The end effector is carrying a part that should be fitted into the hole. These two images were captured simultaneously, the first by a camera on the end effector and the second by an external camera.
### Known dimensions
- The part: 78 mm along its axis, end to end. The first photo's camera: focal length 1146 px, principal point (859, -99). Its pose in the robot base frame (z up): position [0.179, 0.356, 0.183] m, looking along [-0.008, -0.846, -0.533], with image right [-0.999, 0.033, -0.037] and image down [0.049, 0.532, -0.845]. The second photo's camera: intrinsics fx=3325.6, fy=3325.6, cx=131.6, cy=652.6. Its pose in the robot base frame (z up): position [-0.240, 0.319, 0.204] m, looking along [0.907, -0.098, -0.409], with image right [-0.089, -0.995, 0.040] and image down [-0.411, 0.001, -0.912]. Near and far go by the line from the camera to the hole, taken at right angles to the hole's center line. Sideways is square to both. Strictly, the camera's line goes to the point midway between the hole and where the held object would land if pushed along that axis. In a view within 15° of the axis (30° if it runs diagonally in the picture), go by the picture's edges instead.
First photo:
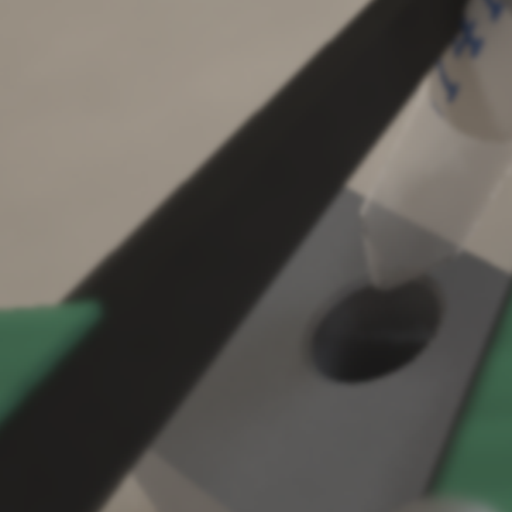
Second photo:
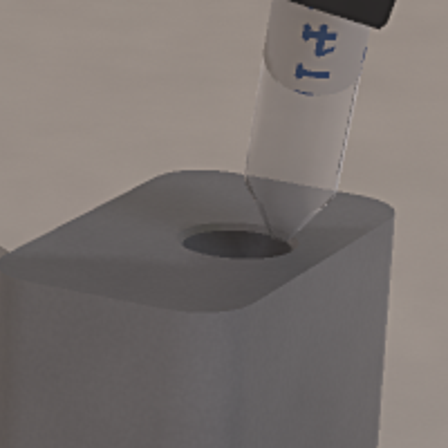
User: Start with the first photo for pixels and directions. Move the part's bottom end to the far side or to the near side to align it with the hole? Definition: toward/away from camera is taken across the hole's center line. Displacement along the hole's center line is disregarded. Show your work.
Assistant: The first photo: lower end at (384, 278), hole at (374, 324)
The second photo: lower end at (280, 232), hole at (237, 240)
Let g be the gap along the axis, d the offset away from the first photo's camera, and s the offset to the right in the first photo
s ≈ 3.2 mm
In the first photo it looks 5.0 mm out along the axis: 0.69 g + 0.72 d - 0.01 s = 5.0
In the second photo it looks 1.5 mm out along the axis: 0.96 g + 0.19 d - 0.22 s = 1.5
Solving: g = 1.1 mm, d = 5.9 mm
Final answer: Near side
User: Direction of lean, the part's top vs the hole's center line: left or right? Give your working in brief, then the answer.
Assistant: Lower end at (384, 278)
30 mm back along its center line: (461, 141)
If it were straight, that would be at (323, 120)
The difference has a component of 118.9 px right
At about 8.64 px/mm, that's 118.9 / 8.64 = 13.8 mm
Its top leans asin(13.8 / 30) = 27° that way, so its lower end points left
Final answer: Right
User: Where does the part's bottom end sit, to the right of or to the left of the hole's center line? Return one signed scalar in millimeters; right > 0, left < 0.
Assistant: 3.2
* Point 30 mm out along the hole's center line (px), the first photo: (309, 165)
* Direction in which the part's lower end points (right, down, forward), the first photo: [-0.51, 0.74, 0.44]
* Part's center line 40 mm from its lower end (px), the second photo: (314, 51)
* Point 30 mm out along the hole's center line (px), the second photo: (248, 46)
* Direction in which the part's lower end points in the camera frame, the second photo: [-0.08, 0.54, 0.84]
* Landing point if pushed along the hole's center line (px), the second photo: (280, 239)
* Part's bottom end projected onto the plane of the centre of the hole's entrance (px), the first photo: (386, 284)
